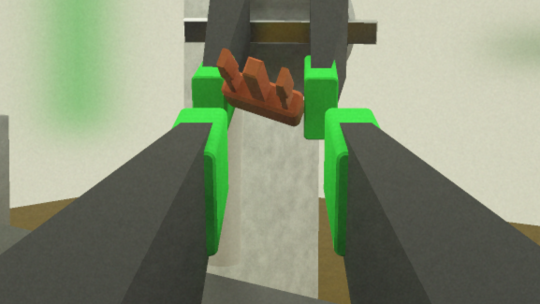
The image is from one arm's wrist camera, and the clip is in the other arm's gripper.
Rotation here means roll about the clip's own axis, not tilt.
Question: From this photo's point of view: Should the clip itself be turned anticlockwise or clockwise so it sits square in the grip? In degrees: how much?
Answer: anticlockwise, 18°

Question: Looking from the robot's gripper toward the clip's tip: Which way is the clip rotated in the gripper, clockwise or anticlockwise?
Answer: anticlockwise

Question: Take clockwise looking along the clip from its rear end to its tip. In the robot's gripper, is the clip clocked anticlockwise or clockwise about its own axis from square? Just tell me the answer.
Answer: anticlockwise
